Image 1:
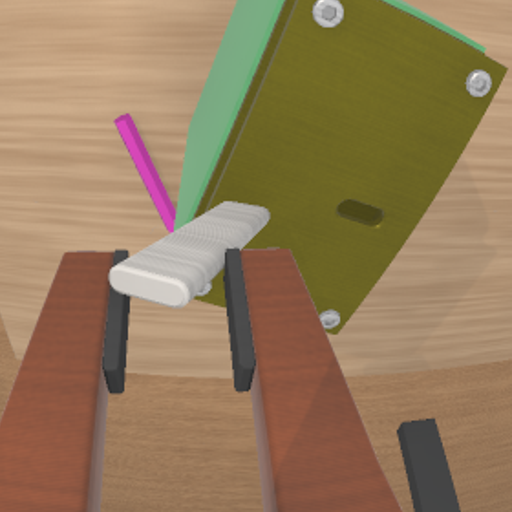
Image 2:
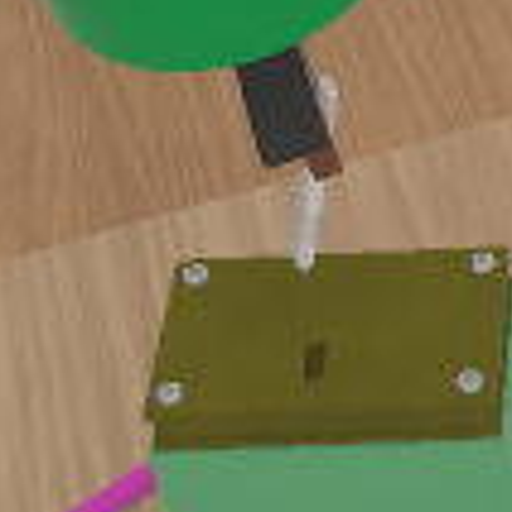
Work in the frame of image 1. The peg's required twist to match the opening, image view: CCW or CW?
CW
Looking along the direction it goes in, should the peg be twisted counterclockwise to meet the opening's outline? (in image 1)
No.
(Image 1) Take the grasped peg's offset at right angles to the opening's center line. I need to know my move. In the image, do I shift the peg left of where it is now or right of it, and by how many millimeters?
Right of it, 23 mm
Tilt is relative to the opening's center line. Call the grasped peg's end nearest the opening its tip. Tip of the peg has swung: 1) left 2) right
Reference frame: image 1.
2
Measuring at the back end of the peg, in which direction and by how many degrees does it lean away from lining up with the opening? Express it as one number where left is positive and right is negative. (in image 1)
+10.2°
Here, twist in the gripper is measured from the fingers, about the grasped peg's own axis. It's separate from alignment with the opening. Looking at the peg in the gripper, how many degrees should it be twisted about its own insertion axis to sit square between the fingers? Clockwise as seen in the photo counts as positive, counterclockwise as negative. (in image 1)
-6.8°
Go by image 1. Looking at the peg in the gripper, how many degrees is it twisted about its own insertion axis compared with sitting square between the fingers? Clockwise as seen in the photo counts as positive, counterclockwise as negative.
6.8°
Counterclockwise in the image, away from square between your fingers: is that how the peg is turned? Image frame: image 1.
No
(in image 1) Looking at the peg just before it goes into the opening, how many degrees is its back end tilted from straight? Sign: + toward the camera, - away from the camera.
+26.4°
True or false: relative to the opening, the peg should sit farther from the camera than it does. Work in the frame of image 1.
True
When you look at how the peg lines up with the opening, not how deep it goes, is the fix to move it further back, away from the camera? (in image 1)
Yes
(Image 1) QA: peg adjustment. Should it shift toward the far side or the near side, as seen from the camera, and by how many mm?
Far side, 11 mm
